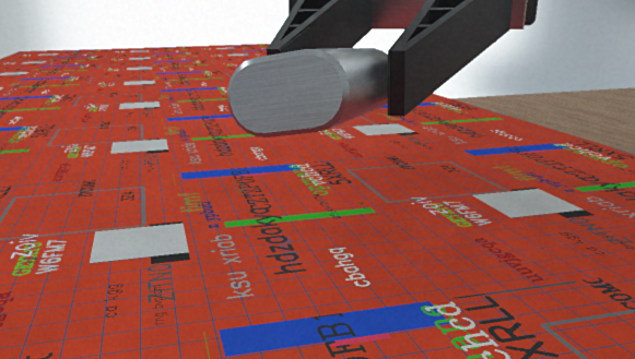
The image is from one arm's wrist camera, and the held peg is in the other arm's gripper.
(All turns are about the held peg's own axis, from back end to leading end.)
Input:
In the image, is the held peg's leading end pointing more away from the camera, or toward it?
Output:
Toward
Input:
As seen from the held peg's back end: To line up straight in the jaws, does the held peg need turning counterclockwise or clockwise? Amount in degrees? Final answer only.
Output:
Counterclockwise, 9°
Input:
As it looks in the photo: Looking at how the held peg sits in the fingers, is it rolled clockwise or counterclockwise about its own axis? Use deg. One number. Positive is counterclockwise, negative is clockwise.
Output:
+9
